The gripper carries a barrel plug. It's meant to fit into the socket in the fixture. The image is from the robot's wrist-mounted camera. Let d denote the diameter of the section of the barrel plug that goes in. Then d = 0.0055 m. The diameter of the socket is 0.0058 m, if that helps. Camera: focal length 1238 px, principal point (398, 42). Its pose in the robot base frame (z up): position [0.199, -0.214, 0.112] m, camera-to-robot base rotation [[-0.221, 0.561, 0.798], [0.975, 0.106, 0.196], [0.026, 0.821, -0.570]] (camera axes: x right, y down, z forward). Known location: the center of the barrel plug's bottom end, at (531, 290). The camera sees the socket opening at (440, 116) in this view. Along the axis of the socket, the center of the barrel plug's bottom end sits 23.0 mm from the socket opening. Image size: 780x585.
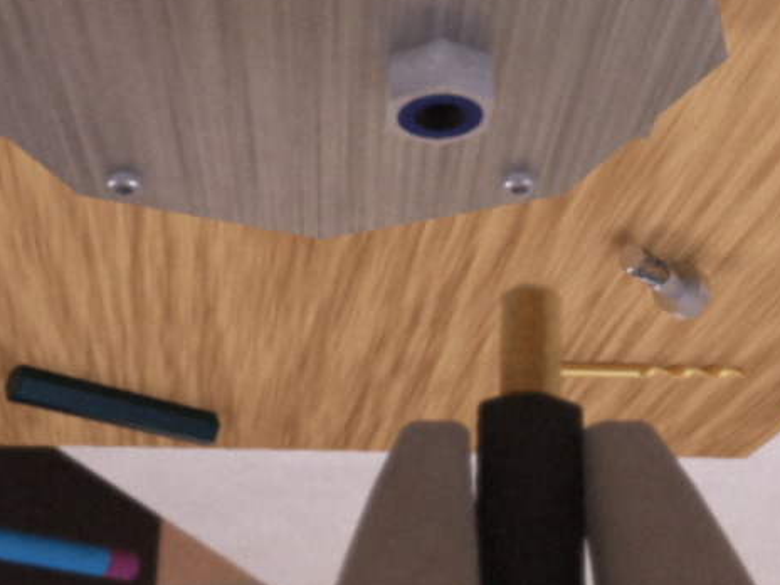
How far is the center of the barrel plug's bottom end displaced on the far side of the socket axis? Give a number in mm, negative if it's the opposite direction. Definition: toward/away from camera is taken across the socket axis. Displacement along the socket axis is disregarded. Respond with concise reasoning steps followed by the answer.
Tip at (531, 290), socket at (440, 116)
Gap along the axis ≈ 23.0 mm
Pushed straight in, it lands at (511, 81)
Its miss has a component of 30.7 px nearer to the camera
Scale that way ≈ 5.04 px/mm
Offset = 30.7 / 5.04 = 6.1 mm
Answer: -6.1
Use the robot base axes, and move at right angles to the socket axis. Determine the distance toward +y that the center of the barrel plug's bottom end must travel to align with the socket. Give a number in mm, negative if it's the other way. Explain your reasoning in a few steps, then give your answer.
Move to the right ≈ -7.7 mm, along [-0.31, 0.95, 0.00]
Move further from the camera ≈ 6.1 mm, along [0.95, 0.31, 0.00]
y: -7.7 × 0.95 + 6.1 × 0.31 = -5.4 mm
Answer: -5.4
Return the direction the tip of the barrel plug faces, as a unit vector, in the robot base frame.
[-0.05, 0.08, -1.00]
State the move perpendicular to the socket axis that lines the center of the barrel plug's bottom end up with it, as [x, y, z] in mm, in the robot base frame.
[8.2, -5.5, 0.0]
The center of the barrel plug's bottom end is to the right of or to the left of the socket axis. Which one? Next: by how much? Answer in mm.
7.7 mm right
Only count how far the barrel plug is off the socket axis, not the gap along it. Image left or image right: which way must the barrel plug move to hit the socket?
Image left
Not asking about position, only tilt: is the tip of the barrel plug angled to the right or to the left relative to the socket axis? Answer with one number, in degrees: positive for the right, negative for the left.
5
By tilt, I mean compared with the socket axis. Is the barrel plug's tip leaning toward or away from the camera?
It's leaning toward the camera.
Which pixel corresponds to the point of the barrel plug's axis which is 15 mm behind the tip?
(529, 456)
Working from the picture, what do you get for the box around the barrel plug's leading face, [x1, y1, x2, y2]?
[510, 282, 552, 298]
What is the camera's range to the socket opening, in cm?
13.3 cm
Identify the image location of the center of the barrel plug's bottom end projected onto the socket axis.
(451, 320)
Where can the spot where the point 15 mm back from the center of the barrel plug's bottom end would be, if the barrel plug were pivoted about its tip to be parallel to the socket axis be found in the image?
(546, 455)
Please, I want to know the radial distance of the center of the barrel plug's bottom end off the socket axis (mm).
9.8
